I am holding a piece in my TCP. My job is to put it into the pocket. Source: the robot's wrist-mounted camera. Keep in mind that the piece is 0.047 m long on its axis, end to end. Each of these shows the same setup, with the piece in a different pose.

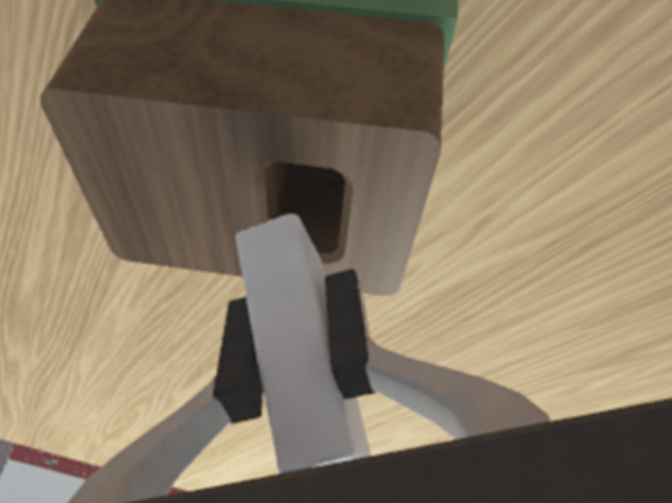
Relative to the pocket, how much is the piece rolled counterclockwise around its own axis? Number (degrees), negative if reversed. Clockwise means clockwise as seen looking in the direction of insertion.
17
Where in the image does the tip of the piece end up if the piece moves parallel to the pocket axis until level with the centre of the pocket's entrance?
(290, 214)
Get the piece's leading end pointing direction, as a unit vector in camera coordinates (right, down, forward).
[-0.20, -0.89, 0.40]

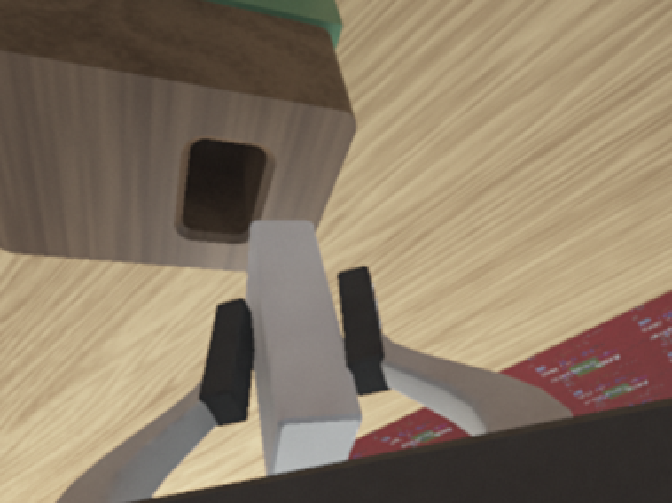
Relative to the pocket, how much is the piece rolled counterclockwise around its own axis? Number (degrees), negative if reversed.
7
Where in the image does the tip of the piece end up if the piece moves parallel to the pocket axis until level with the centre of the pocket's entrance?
(269, 202)
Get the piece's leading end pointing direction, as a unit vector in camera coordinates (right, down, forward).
[-0.15, -0.75, 0.64]

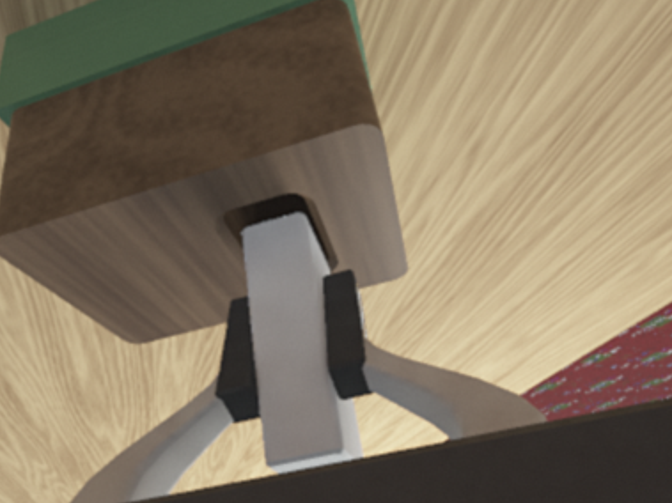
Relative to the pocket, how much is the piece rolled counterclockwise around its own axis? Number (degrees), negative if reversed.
0
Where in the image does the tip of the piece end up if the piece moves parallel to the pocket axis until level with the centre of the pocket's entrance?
(288, 247)
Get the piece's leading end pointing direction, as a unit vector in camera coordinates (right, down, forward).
[-0.13, -0.88, 0.45]

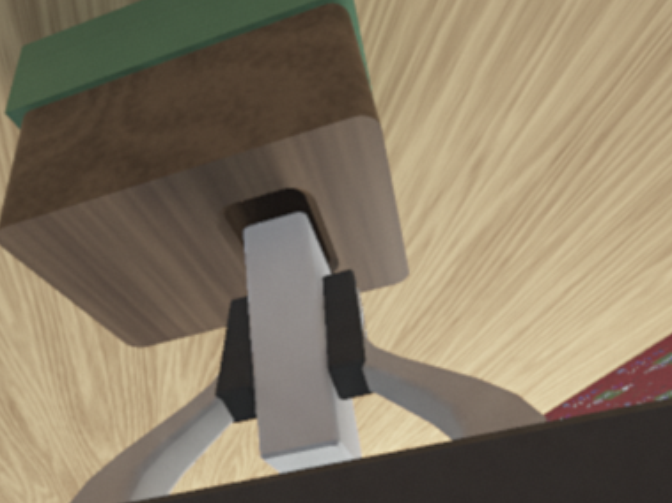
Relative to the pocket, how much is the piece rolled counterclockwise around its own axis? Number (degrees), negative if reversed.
0
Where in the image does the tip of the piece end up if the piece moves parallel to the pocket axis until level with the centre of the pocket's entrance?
(289, 246)
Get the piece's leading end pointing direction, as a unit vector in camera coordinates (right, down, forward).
[-0.11, -0.86, 0.50]

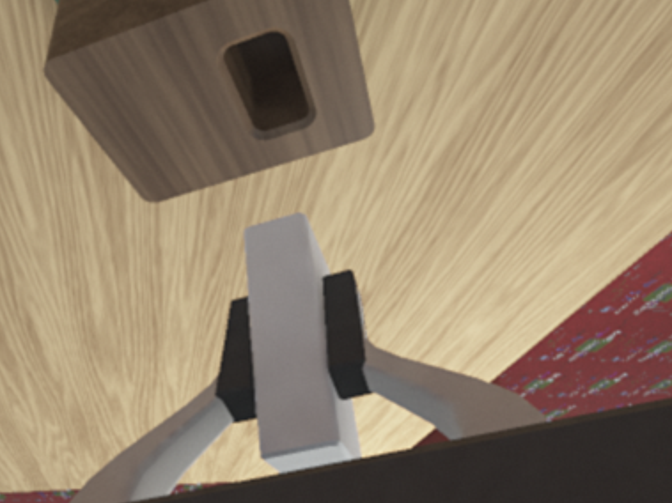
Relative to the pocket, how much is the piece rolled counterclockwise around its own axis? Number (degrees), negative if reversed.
0
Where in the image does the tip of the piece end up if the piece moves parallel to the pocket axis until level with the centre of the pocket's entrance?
(269, 89)
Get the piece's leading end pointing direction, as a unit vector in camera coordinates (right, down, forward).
[-0.11, -0.86, 0.50]

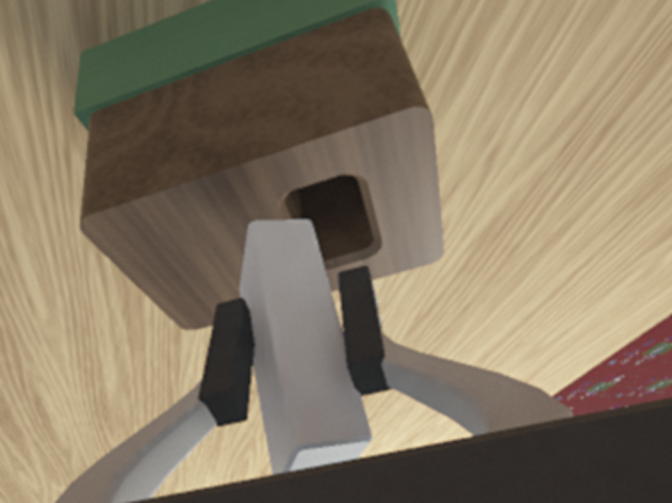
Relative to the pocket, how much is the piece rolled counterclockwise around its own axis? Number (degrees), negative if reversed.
-27
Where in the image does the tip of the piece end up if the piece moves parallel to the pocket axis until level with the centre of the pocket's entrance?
(267, 220)
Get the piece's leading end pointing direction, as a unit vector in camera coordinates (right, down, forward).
[-0.20, -0.84, 0.51]

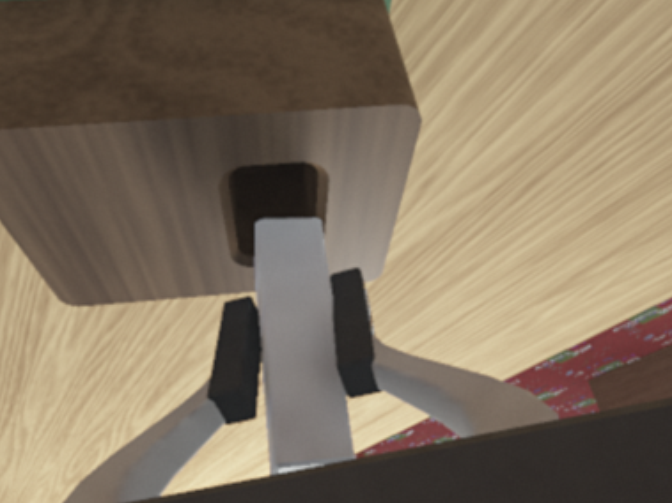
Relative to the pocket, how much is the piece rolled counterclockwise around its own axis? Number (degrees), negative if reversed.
-4
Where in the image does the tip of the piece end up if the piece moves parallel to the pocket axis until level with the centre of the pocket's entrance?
(284, 242)
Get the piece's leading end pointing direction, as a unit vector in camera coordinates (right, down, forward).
[-0.10, -0.91, 0.40]
